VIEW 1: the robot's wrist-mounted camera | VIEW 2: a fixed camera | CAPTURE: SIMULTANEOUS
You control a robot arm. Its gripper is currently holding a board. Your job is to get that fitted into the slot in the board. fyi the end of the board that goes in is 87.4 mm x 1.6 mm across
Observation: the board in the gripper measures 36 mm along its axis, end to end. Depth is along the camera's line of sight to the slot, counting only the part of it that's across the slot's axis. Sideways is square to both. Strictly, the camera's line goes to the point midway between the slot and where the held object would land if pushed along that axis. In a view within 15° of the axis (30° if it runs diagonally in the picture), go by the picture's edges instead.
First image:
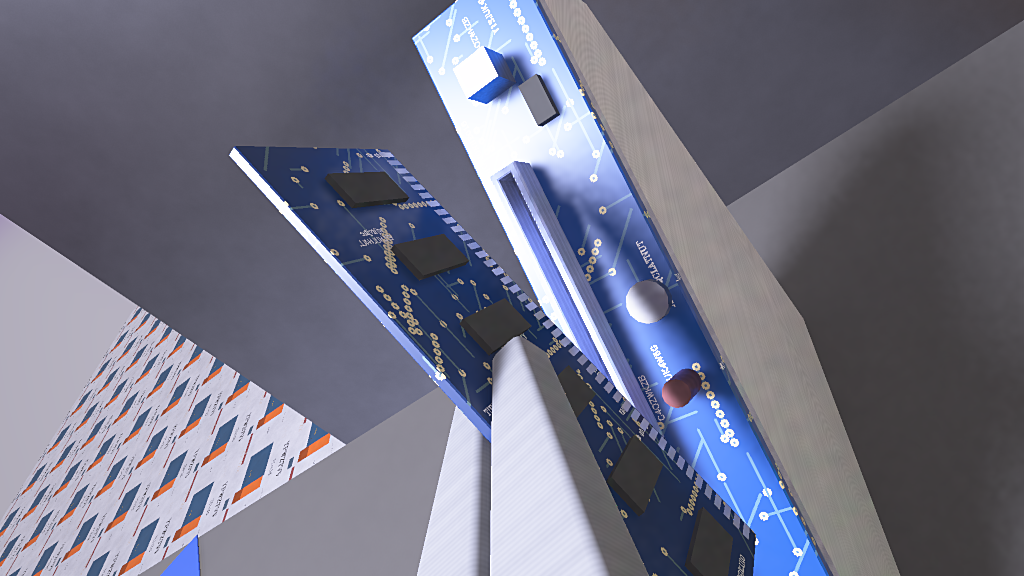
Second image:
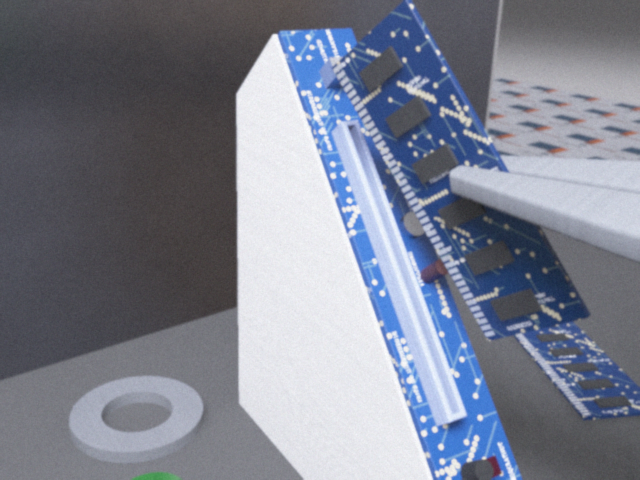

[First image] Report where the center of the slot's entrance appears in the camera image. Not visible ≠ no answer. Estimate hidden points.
(609, 392)
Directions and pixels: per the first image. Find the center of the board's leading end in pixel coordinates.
(559, 334)
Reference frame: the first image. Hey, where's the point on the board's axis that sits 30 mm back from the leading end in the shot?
(486, 390)
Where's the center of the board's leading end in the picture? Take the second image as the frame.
(411, 203)
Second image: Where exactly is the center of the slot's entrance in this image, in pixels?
(401, 262)
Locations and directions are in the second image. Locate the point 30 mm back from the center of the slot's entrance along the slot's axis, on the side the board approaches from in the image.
(460, 222)
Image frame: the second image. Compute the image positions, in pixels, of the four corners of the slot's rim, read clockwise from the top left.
(348, 127), (356, 126), (460, 408), (451, 411)
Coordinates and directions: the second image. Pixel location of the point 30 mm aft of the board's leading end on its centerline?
(481, 166)
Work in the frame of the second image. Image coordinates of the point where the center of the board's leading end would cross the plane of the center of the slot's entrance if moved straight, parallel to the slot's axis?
(390, 219)
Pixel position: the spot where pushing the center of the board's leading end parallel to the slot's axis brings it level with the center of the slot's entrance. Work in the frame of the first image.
(584, 323)
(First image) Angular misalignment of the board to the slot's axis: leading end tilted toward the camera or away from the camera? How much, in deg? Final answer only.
away, 2°
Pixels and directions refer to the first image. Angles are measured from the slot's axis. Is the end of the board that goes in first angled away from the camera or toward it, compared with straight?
away
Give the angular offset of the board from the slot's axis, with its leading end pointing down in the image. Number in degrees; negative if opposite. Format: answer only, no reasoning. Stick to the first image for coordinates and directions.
-6
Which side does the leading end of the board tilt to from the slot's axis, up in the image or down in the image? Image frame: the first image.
up
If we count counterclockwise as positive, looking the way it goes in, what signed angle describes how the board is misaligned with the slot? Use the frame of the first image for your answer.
17°
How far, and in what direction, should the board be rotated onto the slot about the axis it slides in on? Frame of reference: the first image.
17 degrees clockwise
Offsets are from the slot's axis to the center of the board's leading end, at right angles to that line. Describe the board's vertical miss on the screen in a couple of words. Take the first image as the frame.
Too far up
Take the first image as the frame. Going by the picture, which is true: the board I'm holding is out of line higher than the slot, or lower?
higher
